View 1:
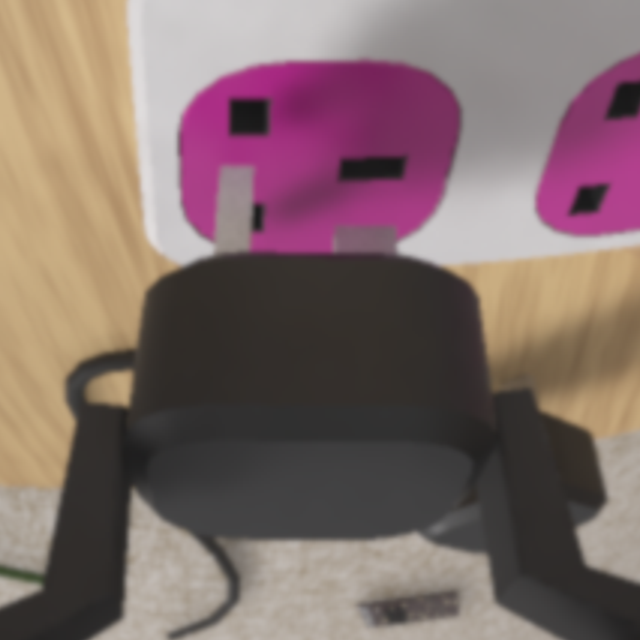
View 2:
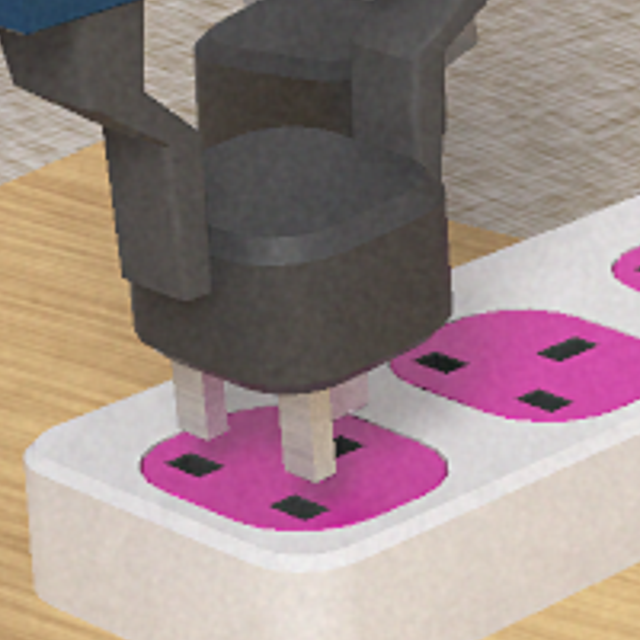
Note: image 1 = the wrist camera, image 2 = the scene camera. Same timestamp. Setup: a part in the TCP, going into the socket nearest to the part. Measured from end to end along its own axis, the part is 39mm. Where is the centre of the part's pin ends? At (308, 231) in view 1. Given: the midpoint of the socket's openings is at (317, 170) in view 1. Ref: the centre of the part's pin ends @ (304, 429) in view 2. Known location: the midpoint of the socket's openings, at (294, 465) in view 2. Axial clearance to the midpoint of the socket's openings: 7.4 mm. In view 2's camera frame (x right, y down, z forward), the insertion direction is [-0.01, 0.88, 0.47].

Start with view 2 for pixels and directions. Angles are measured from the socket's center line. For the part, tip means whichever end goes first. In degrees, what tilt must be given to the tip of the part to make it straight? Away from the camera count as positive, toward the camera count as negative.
-2.2°
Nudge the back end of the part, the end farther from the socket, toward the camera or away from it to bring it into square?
Away from it
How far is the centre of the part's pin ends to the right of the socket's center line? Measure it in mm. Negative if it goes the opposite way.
1.7
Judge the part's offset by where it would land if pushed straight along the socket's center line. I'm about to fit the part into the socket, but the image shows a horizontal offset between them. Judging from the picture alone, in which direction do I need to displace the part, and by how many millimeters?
Left, 1.7 mm.
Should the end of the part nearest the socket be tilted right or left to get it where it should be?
left
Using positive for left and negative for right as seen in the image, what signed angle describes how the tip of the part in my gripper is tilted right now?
-2.2°
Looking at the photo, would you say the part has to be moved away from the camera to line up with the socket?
Yes
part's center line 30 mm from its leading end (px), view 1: (307, 431)
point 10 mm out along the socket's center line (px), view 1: (322, 228)
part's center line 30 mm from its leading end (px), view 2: (287, 238)
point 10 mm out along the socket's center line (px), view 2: (291, 402)
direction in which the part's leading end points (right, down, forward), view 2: [0.03, 0.86, 0.51]
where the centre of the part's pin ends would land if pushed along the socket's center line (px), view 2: (306, 476)
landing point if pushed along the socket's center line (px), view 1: (304, 188)
